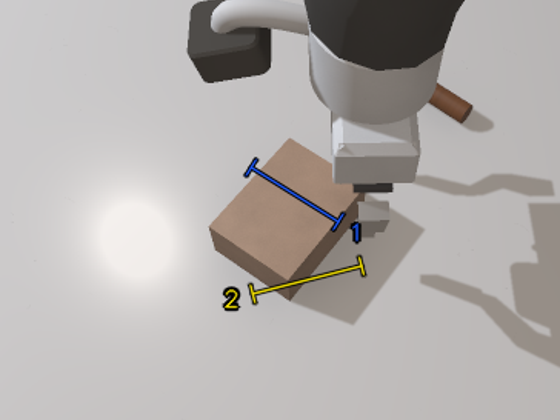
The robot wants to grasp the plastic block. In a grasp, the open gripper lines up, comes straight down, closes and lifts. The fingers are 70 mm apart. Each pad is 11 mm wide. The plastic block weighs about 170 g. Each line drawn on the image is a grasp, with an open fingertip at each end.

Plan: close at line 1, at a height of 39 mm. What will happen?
The fingers miss it, and close on air.
